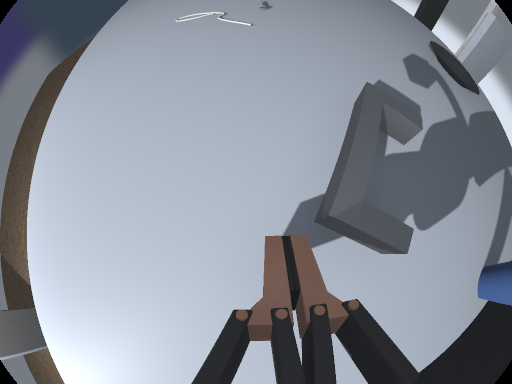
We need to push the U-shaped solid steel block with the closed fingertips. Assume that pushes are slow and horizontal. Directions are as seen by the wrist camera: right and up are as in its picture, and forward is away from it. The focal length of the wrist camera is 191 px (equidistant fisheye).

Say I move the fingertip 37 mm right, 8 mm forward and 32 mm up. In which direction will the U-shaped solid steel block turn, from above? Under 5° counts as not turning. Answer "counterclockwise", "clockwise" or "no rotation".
no rotation

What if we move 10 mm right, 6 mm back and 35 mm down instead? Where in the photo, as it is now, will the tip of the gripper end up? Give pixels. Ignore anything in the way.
(298, 298)
